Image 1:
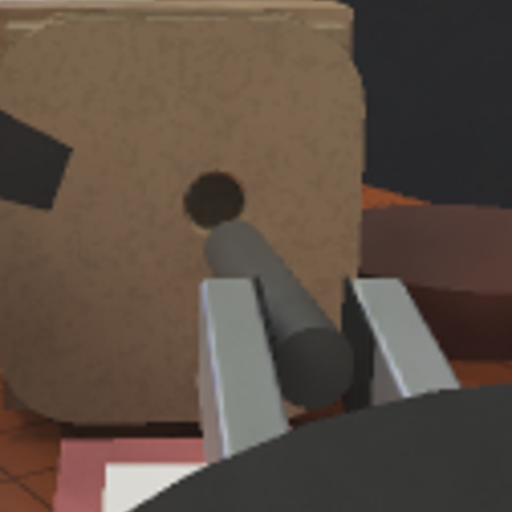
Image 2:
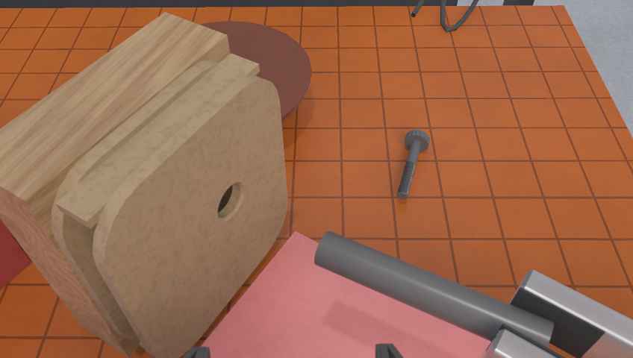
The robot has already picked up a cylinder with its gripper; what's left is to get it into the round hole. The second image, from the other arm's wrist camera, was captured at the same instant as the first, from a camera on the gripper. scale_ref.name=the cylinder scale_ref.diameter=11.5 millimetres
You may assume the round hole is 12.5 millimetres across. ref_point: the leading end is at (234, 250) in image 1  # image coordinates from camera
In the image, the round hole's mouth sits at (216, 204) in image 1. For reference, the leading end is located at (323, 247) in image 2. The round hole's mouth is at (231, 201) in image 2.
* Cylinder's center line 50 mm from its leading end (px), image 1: (287, 329)
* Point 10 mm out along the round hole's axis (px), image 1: (220, 216)
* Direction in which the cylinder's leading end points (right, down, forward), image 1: [-0.09, -0.24, 0.97]
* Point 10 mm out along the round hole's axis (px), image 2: (255, 214)
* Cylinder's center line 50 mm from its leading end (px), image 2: (480, 314)
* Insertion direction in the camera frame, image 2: [-0.85, -0.39, 0.35]
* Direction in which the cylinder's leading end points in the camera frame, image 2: [-0.88, -0.33, 0.35]
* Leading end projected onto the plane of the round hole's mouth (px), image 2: (231, 201)
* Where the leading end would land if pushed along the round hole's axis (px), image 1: (216, 204)
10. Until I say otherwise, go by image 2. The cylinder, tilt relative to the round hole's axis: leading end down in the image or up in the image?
Down
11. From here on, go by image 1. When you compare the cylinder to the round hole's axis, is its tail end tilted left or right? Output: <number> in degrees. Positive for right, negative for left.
2.8
